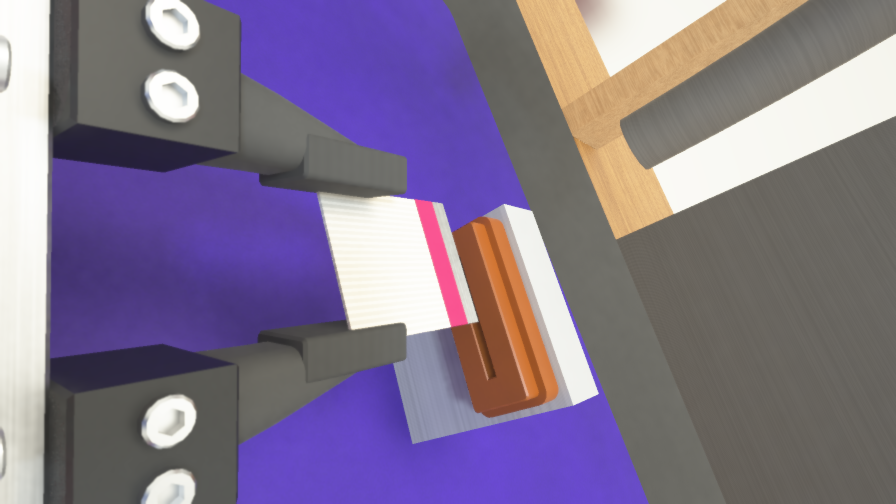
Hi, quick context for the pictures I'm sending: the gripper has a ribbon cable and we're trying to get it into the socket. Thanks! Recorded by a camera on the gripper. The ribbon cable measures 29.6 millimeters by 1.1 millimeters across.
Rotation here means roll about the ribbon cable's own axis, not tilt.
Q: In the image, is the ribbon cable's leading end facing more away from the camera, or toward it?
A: away

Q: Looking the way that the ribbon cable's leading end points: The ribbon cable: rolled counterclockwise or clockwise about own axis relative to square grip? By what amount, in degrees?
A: 21° counterclockwise
